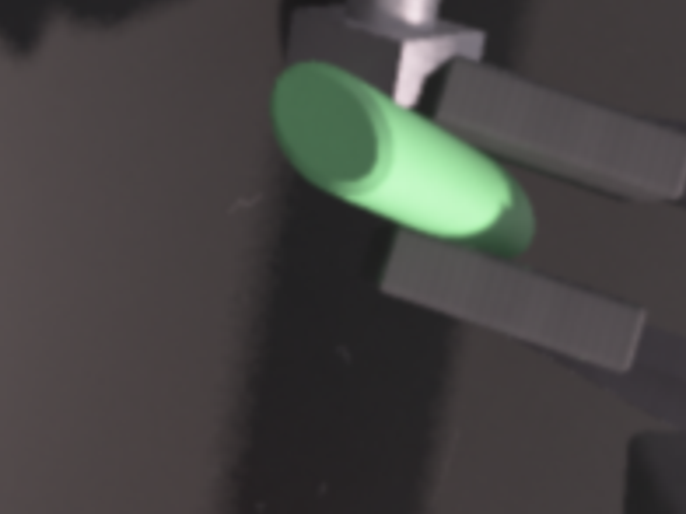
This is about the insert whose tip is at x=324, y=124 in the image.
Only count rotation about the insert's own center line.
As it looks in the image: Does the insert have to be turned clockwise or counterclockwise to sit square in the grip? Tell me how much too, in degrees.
counterclockwise, 27°
